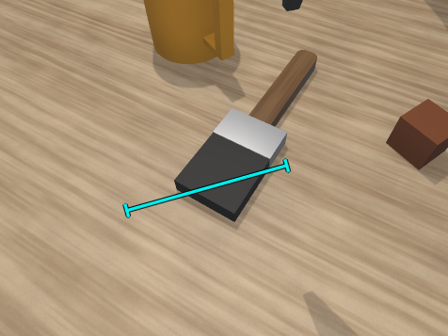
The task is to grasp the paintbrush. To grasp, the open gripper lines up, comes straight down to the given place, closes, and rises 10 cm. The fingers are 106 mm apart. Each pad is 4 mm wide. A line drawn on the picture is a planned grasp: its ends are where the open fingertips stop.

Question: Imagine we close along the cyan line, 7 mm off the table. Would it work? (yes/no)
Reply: no
